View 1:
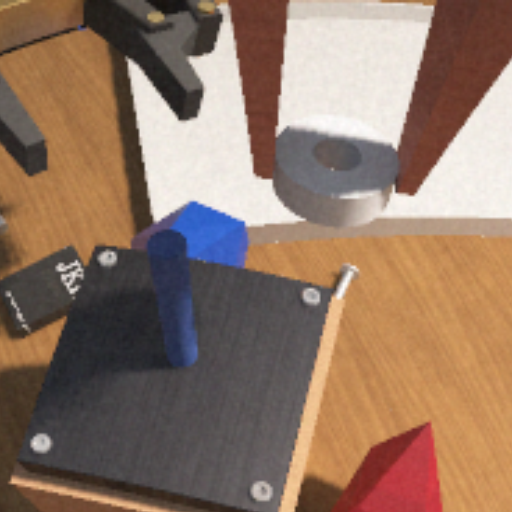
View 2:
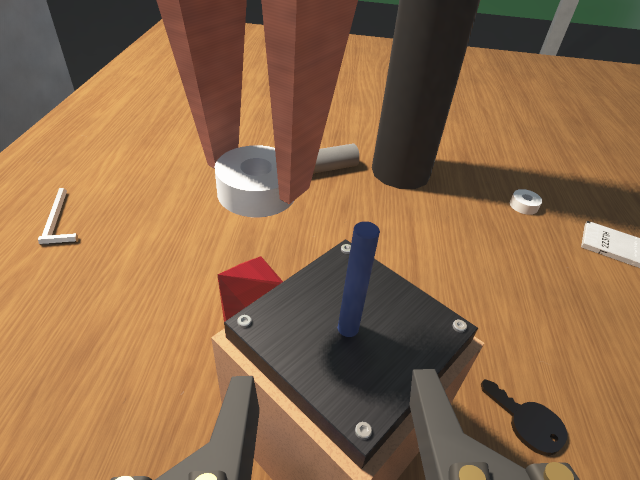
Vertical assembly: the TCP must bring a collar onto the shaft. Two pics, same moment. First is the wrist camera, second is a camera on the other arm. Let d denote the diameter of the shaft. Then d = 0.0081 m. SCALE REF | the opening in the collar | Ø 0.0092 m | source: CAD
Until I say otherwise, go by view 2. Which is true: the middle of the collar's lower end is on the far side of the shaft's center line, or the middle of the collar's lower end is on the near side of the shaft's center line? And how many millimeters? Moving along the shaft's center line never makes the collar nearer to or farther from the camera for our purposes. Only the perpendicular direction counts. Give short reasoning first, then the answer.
View 2: bottom at (257, 193), shaft at (367, 228)
View 1: bottom at (331, 185), shaft at (166, 243)
Let g be the gap along the axis, d the offset away from view 2's camera, and s the offset to the right in view 2
s ≈ -33.9 mm
In view 2 it looks 4.5 mm out along the axis: 0.77 g + 0.63 d + 0.1 s = 4.5
In view 1 it looks 9.1 mm out along the axis: 0.61 g - 0.75 d - 0.26 s = 9.1
Solving: g = 6.3 mm, d = 4.8 mm
So: 4.8 mm to the far side

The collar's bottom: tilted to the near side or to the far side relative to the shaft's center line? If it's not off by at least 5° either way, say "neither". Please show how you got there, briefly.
If it were straight, the collar would be seen about 54° from end-on
It's seen about 54° from end-on
Its rear end leans 54 - 54 = 0°
So: neither
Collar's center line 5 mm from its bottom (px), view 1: (334, 169)
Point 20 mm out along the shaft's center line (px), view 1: (157, 178)
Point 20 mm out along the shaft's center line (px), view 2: (377, 173)
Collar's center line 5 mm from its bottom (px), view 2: (256, 179)
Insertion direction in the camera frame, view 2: [-0.07, 0.73, 0.68]
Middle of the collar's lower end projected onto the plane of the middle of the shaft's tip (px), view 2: (257, 209)
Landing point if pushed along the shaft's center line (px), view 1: (327, 204)
